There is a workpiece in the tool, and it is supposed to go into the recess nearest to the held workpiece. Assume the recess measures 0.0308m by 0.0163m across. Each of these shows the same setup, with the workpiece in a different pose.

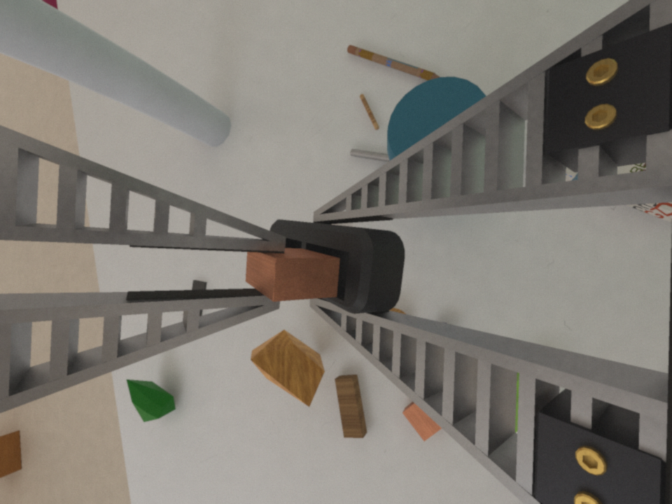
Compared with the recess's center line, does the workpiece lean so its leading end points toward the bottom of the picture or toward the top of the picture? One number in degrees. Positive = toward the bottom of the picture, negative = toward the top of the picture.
-1
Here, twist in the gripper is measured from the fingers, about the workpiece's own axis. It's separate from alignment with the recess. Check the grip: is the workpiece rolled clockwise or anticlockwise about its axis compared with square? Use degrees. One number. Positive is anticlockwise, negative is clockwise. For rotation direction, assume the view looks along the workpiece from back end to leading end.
0
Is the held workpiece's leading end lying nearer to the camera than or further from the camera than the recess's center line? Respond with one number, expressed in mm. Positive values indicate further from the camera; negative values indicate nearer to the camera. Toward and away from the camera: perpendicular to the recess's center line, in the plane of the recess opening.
-4.1
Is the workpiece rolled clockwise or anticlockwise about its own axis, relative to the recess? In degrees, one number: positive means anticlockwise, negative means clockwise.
1
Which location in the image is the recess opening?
(322, 268)
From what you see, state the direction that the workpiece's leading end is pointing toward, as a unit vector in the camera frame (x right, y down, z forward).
[0.85, 0.03, 0.53]

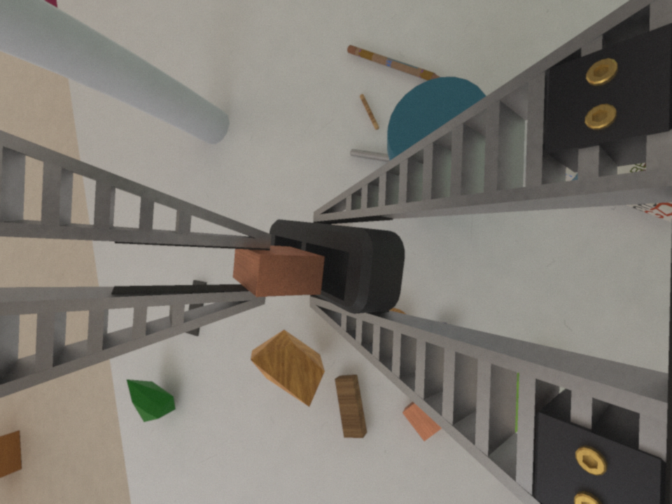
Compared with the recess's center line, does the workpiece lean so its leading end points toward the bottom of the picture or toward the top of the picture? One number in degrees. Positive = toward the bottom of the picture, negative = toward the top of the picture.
0
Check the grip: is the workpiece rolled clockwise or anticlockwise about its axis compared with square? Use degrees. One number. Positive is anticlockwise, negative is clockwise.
0
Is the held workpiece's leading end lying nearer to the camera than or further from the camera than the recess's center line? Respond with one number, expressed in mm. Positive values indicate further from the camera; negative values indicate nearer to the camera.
0.0
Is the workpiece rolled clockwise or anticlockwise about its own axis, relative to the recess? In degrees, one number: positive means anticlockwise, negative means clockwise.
0
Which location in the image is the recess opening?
(322, 268)
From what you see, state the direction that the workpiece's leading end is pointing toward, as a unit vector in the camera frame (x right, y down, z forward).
[0.85, 0.05, 0.53]

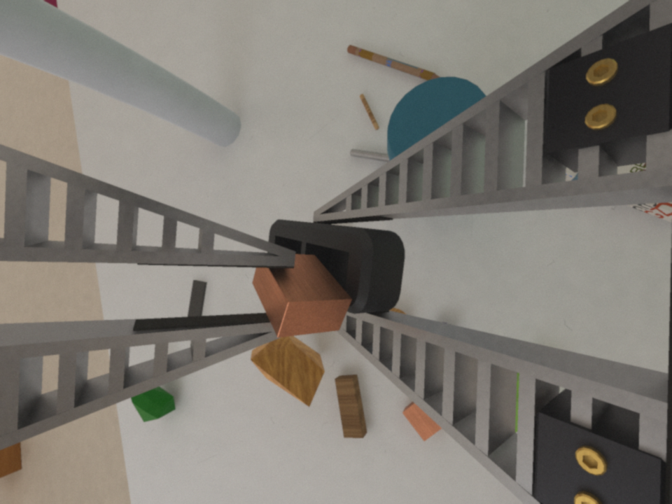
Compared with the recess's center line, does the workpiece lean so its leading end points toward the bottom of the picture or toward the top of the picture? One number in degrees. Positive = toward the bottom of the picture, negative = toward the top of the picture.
0
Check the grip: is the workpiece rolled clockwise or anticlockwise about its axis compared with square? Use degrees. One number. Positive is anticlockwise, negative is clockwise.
-22
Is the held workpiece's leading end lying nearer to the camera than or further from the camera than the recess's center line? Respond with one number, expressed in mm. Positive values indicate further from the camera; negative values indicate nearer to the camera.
-6.7
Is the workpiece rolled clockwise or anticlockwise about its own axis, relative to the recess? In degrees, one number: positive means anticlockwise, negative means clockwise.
-22
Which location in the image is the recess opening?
(322, 268)
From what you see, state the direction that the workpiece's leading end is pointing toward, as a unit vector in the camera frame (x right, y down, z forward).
[0.83, 0.06, 0.55]

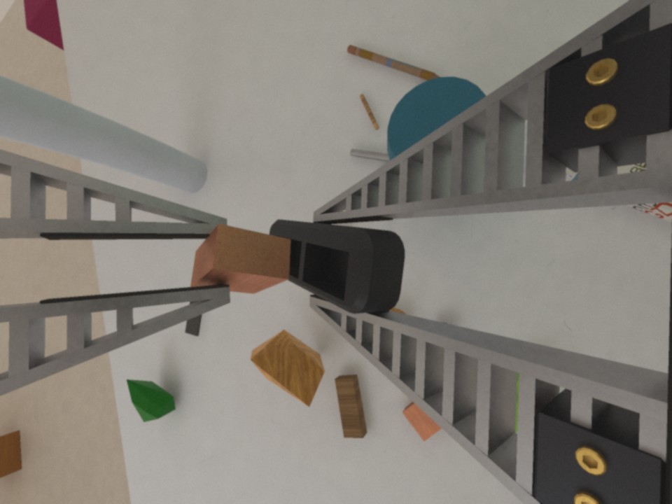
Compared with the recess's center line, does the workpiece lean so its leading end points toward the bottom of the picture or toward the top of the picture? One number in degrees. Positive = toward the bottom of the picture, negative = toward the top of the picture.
8
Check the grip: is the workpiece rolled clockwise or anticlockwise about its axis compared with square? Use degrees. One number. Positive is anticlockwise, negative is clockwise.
11
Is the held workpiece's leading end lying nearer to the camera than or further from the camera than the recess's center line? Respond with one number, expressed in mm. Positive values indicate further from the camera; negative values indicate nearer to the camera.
-2.0
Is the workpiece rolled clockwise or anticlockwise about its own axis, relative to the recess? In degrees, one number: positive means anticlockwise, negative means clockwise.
23
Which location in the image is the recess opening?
(322, 268)
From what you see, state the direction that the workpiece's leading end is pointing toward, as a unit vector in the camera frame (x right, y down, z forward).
[0.82, 0.19, 0.54]
